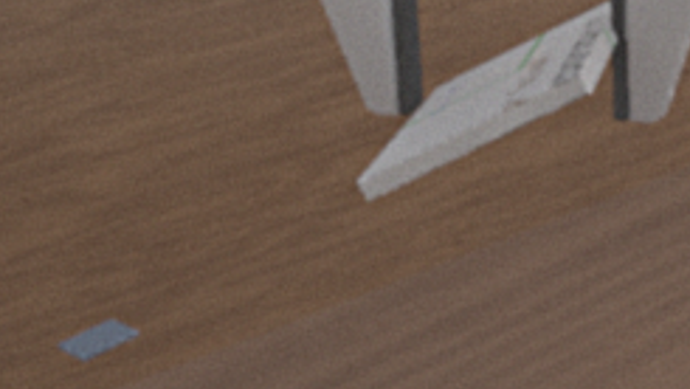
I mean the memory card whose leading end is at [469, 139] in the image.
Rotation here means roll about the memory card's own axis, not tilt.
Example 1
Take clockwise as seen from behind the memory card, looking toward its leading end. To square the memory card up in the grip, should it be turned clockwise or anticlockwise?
anticlockwise
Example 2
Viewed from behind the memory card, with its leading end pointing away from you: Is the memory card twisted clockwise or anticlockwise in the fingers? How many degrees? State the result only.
clockwise, 27°
